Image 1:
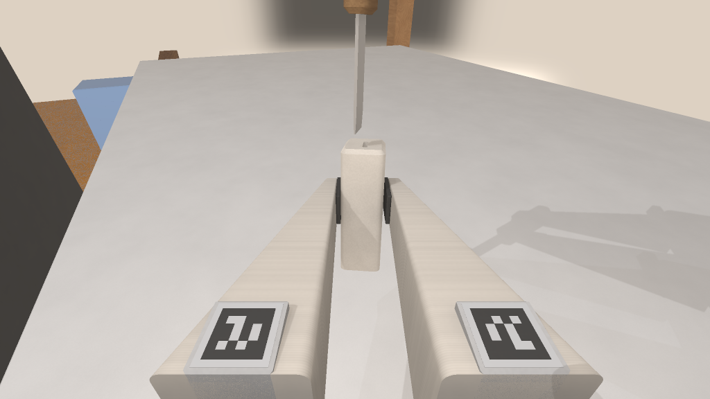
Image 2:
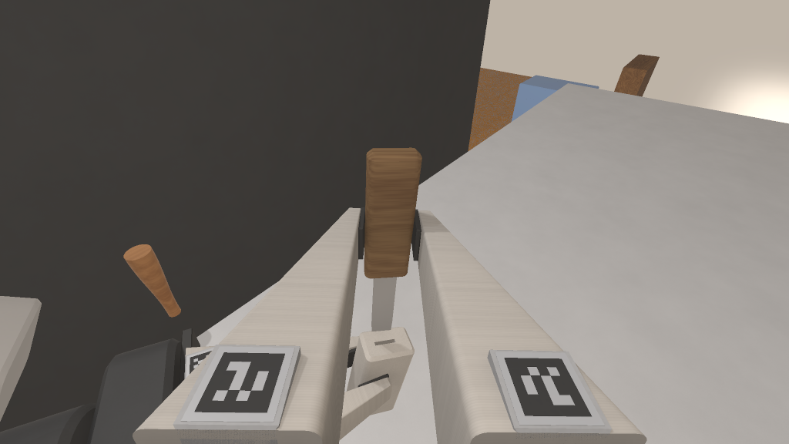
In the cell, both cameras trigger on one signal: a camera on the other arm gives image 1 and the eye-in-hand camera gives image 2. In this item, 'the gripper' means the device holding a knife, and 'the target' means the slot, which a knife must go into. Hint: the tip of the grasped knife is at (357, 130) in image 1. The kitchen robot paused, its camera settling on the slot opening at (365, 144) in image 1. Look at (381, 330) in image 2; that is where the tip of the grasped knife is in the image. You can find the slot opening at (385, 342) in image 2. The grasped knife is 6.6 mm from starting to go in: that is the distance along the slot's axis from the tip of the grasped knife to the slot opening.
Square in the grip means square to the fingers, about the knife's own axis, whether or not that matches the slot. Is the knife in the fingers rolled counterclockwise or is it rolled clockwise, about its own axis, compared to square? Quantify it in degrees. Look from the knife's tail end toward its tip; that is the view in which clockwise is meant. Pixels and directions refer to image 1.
counterclockwise, 8 degrees
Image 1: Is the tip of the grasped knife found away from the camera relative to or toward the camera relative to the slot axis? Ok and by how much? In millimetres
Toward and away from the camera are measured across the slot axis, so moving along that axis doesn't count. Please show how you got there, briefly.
Image 1: tip at (357, 130), slot at (365, 144)
Image 2: tip at (381, 330), slot at (385, 342)
Let g be the gap along the axis, d the offset away from image 1's camera, and s the offset to the right in image 1
s ≈ -3.7 mm
In image 1 it looks 6.0 mm out along the axis: 0.98 g + 0.2 d = 6.0
In image 2 it looks -4.0 mm across the axis (right is positive): 0.81 d + 0.58 s = -4.0
Solving: g = 6.6 mm, d = -2.3 mm
Final answer: toward, 2.3 mm
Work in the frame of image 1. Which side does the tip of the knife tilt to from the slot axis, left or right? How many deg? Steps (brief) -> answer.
Tip at (357, 130)
30 mm back along its center line: (359, 59)
If it were straight, that would be at (359, 59)
The difference has a component of 0.8 px right
At about 2.4 px/mm, that's 0.8 / 2.4 = 0.3 mm
Its tail end leans asin(0.3 / 30) = 1° that way, so its tip points left
Final answer: left, 1 degree
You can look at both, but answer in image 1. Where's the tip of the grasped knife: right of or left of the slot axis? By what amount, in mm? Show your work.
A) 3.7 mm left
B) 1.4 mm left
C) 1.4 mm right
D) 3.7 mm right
Tip at (357, 130), slot at (365, 144)
Gap along the axis ≈ 6.6 mm
Pushed straight in, it lands at (357, 145)
Its miss has a component of 7.9 px left
Scale that way ≈ 2.13 px/mm
Offset = 7.9 / 2.13 = 3.7 mm
Final answer: A
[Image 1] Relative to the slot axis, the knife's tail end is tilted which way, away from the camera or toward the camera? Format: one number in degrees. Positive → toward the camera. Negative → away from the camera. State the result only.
9
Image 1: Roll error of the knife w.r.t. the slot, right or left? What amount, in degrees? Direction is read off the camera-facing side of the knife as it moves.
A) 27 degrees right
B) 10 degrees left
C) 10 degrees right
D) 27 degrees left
B
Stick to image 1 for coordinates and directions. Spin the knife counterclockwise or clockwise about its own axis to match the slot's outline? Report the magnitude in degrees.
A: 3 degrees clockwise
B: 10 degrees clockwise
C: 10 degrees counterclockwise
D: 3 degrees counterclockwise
C
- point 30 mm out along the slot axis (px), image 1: (367, 76)
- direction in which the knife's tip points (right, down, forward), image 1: [-0.02, 0.87, 0.50]
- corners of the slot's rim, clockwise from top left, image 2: (374, 342), (394, 338), (395, 342), (375, 345)
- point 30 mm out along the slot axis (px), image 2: (395, 306)
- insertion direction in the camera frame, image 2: [-0.20, 0.83, 0.53]
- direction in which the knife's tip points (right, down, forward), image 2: [-0.07, 0.80, 0.59]
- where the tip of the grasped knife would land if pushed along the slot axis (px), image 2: (379, 337)
